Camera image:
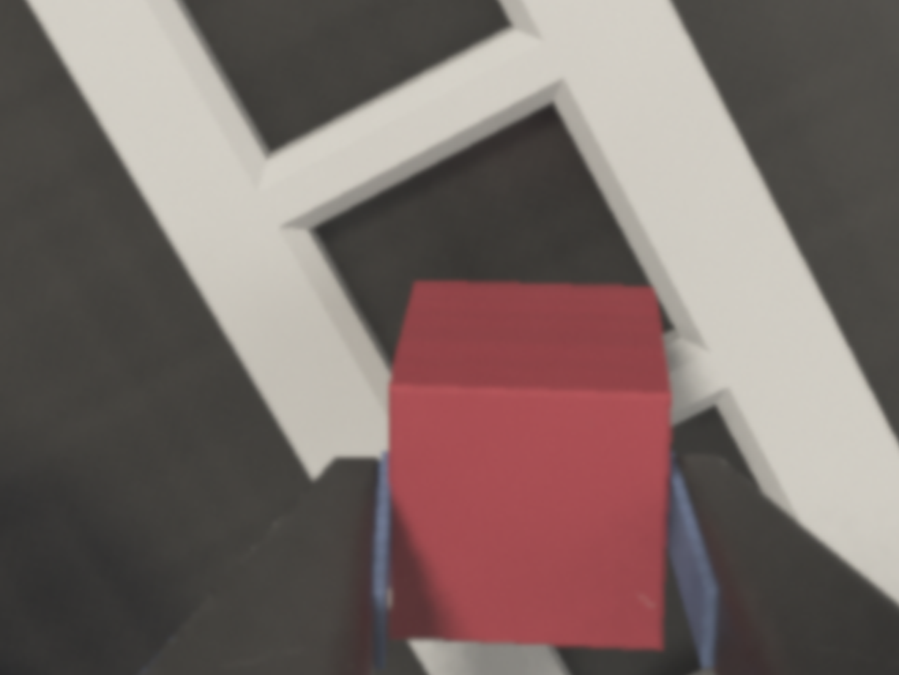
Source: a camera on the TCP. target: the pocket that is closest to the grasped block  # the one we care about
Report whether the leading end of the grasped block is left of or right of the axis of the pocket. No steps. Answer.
Right

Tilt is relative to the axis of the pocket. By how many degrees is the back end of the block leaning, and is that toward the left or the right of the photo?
3°, toward the left.

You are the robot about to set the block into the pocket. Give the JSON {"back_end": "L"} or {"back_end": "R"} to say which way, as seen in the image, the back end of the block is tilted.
{"back_end": "L"}

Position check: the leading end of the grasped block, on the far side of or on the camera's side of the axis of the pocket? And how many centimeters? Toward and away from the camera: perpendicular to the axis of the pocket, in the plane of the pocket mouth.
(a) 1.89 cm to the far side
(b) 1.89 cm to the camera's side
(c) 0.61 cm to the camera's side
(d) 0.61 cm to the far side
d

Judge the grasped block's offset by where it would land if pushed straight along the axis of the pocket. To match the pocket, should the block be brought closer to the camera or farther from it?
Closer

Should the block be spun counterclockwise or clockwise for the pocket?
Counterclockwise

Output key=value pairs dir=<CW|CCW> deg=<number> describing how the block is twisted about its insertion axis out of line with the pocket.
dir=CW deg=29

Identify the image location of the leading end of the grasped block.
(532, 394)

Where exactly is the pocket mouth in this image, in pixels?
(495, 290)

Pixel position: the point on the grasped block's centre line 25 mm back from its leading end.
(527, 519)

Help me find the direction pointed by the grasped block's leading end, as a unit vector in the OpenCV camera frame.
[0.06, -0.23, 0.97]

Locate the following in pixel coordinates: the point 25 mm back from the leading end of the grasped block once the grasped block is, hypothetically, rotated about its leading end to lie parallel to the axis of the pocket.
(545, 512)

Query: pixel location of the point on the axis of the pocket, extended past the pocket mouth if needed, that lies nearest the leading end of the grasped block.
(498, 334)

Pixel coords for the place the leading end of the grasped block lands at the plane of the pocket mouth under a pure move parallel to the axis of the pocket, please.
(527, 346)

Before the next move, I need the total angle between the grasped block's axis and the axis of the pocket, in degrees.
4°
